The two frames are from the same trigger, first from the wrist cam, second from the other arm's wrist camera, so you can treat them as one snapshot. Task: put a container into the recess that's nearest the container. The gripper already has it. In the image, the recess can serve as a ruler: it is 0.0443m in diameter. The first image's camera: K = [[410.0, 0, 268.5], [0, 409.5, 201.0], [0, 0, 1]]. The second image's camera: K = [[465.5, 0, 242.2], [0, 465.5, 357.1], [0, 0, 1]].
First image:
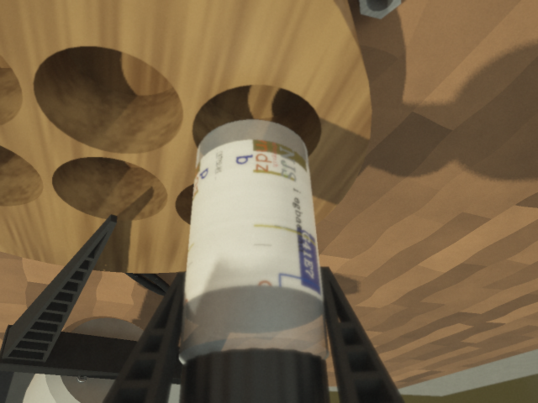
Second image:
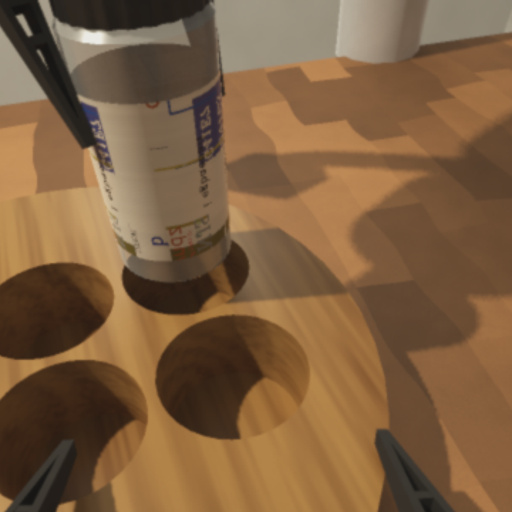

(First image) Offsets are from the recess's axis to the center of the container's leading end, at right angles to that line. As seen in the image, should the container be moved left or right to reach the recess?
Right

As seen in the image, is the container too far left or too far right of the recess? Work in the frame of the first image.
Too far left

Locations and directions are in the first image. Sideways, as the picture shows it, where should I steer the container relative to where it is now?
Further right
